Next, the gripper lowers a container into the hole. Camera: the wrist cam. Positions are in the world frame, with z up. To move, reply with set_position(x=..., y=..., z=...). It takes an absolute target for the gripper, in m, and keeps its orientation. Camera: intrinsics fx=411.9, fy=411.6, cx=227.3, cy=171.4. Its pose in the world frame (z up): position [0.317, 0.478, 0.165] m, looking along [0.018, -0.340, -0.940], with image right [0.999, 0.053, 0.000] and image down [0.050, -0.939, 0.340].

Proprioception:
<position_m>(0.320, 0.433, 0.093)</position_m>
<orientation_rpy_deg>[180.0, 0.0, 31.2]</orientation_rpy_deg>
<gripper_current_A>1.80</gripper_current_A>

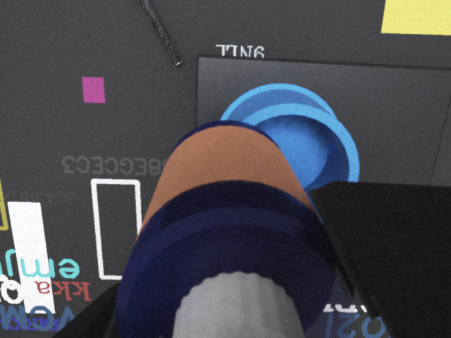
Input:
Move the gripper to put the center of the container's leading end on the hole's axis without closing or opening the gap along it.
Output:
set_position(x=0.340, y=0.434, z=0.093)
